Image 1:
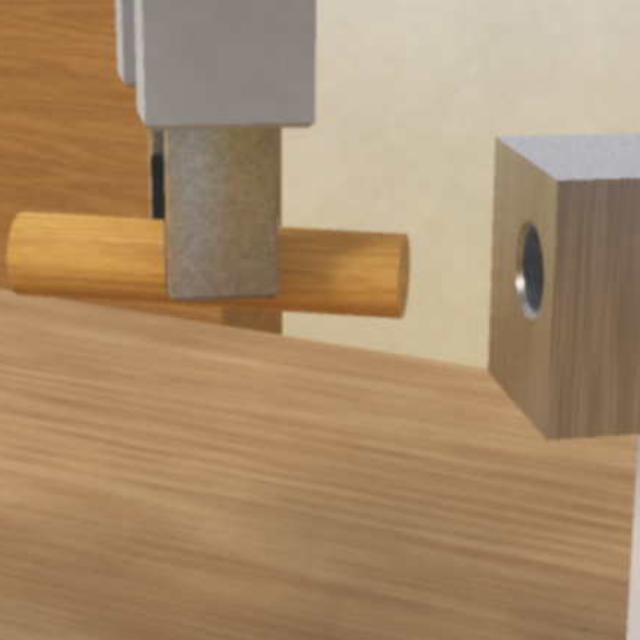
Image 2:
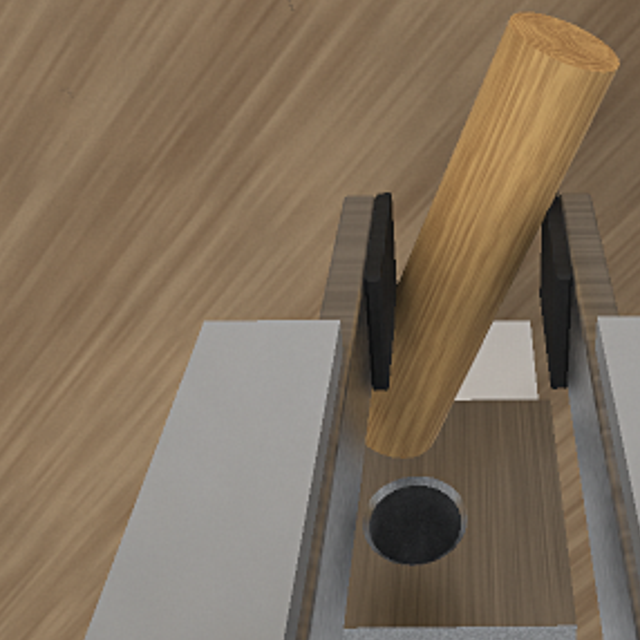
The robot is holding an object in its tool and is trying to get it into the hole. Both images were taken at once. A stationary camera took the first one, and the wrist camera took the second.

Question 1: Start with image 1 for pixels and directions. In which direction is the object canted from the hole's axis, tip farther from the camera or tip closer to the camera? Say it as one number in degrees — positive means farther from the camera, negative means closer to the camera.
-20
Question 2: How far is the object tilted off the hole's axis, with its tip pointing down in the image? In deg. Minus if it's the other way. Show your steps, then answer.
Tip at (403, 276)
50 mm back along its center line: (127, 259)
If it were straight, that would be at (116, 288)
The difference has a component of 28.4 px up in the image
At about 5.74 px/mm, that's 28.4 / 5.74 = 4.9 mm
Its rear end leans asin(4.9 / 50) = 6° that way, so its tip points down in the image
Answer: 6
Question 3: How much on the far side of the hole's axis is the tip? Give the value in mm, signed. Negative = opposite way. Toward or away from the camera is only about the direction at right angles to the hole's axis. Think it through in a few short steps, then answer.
Image 1: tip at (403, 276), hole at (529, 270)
Image 2: tip at (392, 419), hole at (415, 518)
Let g be the gap along the axis, d the offset away from image 1's camera, and s the offset downward in image 1
s ≈ 0.2 mm
In image 1 it looks 22.1 mm out along the axis: 0.96 g + 0.28 d = 22.1
In image 2 it looks -2.8 mm across the axis (right is positive): 0.98 d - 0.18 s = -2.8
Solving: g = 23.8 mm, d = -2.8 mm
Answer: -2.8
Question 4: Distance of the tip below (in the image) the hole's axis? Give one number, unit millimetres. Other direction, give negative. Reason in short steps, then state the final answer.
Tip at (403, 276), hole at (529, 270)
Gap along the axis ≈ 23.8 mm
Pushed straight in, it lands at (533, 271)
Its miss has a component of 1.3 px down in the image
Scale that way ≈ 5.56 px/mm
Offset = 1.3 / 5.56 = 0.2 mm
Answer: 0.2
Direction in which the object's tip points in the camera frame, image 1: [0.99, 0.06, -0.11]
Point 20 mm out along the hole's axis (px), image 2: (410, 433)
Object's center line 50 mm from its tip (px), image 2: (507, 166)
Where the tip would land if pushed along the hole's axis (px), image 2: (398, 521)
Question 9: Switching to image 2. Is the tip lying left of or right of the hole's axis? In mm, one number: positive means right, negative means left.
-2.8
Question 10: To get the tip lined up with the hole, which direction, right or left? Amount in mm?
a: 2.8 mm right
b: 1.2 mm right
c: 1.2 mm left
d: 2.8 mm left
a
